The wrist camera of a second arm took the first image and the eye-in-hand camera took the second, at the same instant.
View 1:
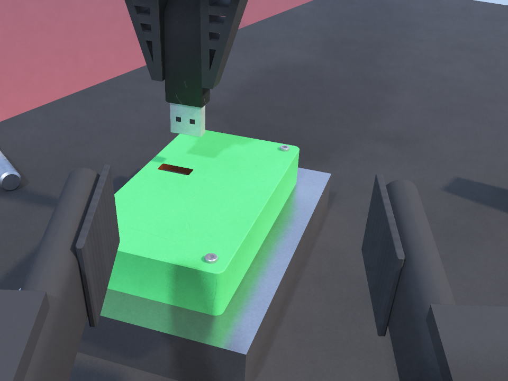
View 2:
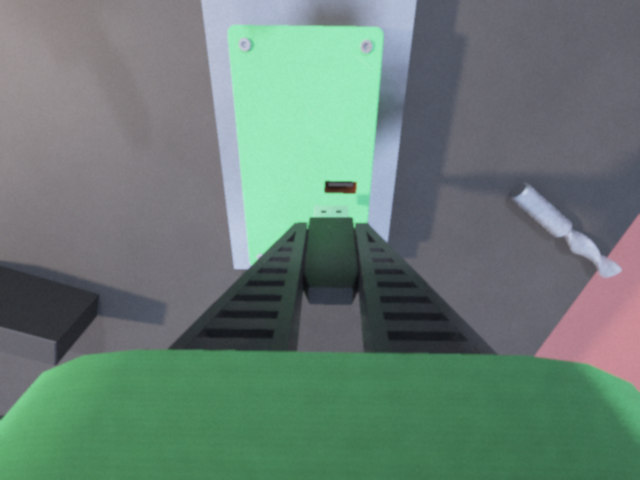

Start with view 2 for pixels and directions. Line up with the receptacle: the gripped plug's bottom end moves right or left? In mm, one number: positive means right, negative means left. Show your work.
Leading end at (331, 210), receptacle at (340, 187)
Gap along the axis ≈ 14.1 mm
Pushed straight in, it lands at (331, 195)
Its miss has a component of 9.4 px left
Scale that way ≈ 2.54 px/mm
Offset = 9.4 / 2.54 = 3.7 mm
Answer: 3.7
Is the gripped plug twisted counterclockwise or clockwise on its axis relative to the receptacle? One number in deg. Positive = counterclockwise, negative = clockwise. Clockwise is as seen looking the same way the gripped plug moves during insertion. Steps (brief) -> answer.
Across its leading end, its midline runs from (314, 210) to (347, 210)
Matched to the receptacle, that would run from (314, 210) to (347, 211)
So it's rolled about 1° counterclockwise
Answer: 1
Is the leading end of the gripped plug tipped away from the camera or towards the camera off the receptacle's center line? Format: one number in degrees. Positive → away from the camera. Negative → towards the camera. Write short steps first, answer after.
If it were straight, the gripped plug would be seen about 25° from end-on
It's seen about 25° from end-on
Its tail end leans 25 - 25 = 0°
Answer: 0
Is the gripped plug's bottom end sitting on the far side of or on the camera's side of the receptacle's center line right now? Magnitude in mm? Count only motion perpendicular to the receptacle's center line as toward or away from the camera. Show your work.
View 2: leading end at (331, 210), receptacle at (340, 187)
View 1: leading end at (187, 132), receptacle at (175, 169)
Let g be the gap along the axis, d the offset away from view 2's camera, and s the offset to the right in view 2
s ≈ -3.7 mm
In view 2 it looks 8.2 mm out along the axis: 0.36 g + 0.93 d + 0.03 s = 8.2
In view 1 it looks 13.4 mm out along the axis: 0.89 g + 0.43 d + 0.17 s = 13.4
Solving: g = 14.1 mm, d = 3.5 mm
Answer: Far side, 3.5 mm
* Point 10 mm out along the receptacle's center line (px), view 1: (175, 145)
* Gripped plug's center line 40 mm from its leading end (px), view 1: (187, 23)
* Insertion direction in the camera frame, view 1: [-0.05, 0.87, 0.49]
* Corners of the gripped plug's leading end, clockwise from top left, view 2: (314, 204), (347, 205), (347, 216), (314, 216)
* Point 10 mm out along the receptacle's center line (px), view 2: (341, 197)
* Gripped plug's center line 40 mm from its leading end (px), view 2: (330, 273)
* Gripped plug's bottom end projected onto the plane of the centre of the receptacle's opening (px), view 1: (187, 166)
